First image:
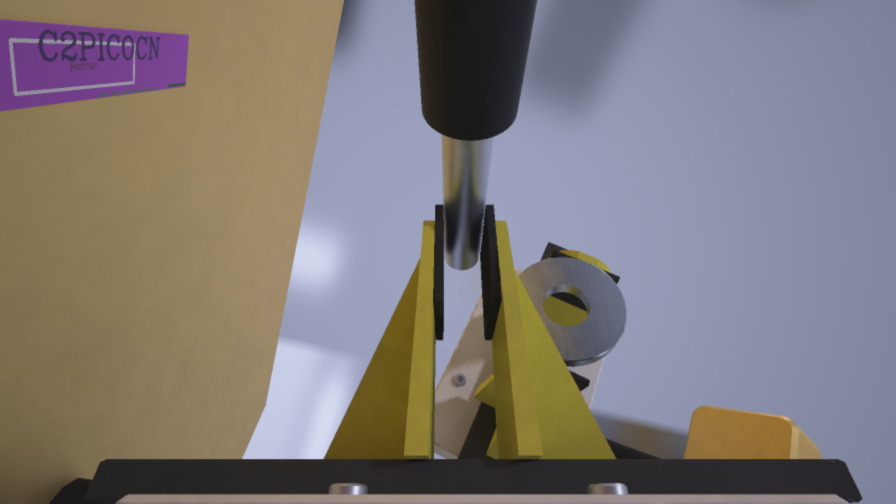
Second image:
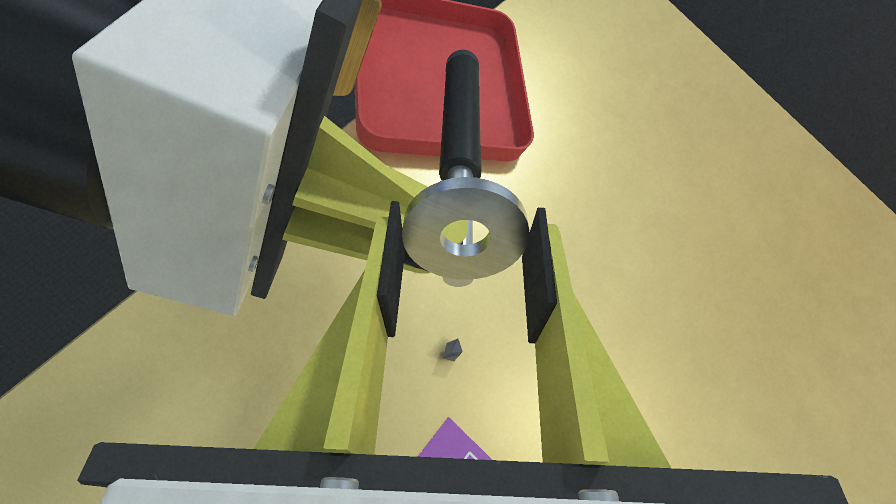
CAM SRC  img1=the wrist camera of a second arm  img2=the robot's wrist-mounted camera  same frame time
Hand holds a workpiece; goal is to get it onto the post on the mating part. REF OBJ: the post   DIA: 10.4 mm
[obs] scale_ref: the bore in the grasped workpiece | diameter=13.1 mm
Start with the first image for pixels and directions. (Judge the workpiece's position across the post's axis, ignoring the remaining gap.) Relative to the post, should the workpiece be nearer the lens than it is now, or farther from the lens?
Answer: Farther

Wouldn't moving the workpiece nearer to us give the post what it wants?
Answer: No

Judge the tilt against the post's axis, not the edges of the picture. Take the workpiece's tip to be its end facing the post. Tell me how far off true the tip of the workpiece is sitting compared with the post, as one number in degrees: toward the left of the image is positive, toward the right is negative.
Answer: 7°

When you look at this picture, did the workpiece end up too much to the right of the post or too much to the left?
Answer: right
